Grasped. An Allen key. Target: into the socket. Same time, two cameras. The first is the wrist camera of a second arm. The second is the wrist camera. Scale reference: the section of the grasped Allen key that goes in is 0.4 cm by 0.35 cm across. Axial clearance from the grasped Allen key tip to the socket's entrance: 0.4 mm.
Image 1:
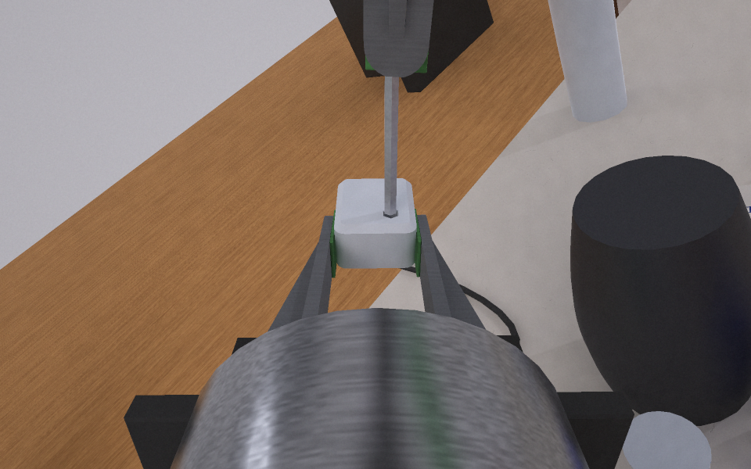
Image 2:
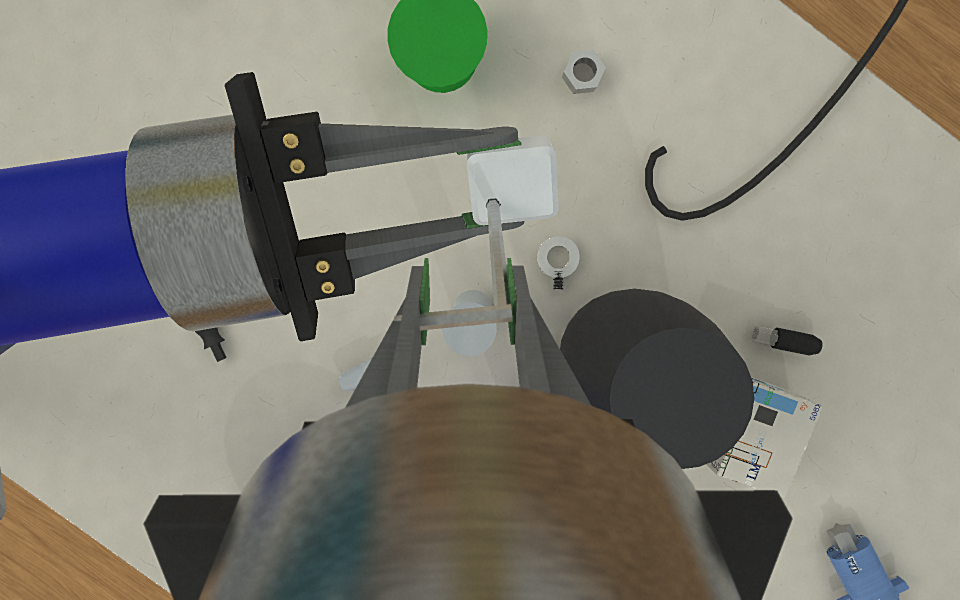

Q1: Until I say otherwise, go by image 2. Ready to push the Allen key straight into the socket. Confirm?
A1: Yes. It's lined up and straight, so slide it straight in.

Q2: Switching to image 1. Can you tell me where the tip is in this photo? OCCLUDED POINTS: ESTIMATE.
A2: (390, 212)

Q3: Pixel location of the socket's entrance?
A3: (390, 213)

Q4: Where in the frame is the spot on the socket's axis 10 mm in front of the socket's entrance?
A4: (391, 185)

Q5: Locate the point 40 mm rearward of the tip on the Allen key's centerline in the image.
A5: (391, 84)

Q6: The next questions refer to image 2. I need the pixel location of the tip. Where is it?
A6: (492, 204)

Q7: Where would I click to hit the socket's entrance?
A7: (493, 205)

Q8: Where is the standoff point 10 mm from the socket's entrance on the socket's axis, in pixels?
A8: (494, 215)

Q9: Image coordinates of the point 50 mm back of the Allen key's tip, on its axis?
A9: (499, 271)

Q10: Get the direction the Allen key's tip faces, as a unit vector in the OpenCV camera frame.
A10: [0.00, -0.48, 0.88]

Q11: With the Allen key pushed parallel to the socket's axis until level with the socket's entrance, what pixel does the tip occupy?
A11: (492, 204)

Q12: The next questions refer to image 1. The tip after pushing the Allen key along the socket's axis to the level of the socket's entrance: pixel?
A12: (390, 213)
